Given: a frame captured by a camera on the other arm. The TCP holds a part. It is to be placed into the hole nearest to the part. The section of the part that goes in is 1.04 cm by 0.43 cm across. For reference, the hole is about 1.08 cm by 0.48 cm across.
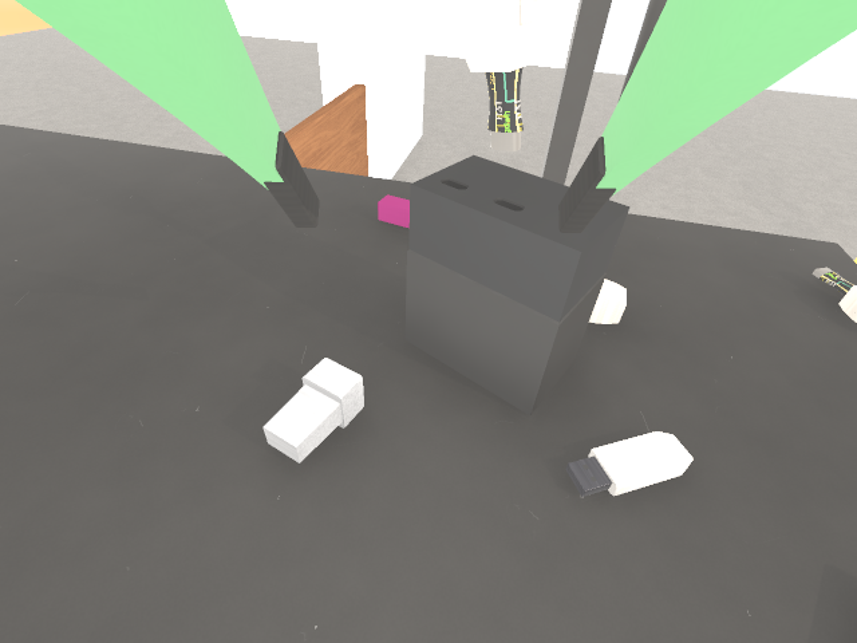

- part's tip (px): (505, 148)
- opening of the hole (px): (508, 204)
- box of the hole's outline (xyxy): [494, 198, 523, 210]
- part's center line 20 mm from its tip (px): (503, 81)
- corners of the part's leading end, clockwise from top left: (490, 149), (497, 145), (522, 148), (514, 152)
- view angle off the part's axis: 74 deg
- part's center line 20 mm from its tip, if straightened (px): (516, 81)
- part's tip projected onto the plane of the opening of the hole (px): (496, 206)
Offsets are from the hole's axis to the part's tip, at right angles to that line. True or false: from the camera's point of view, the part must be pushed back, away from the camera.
True
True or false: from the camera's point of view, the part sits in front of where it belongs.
True
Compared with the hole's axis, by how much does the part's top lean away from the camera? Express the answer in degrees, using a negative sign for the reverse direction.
2
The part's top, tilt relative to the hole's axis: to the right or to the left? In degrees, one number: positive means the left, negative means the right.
11
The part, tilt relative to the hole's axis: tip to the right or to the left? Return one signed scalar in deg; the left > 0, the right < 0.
-11
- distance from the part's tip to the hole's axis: 5 mm
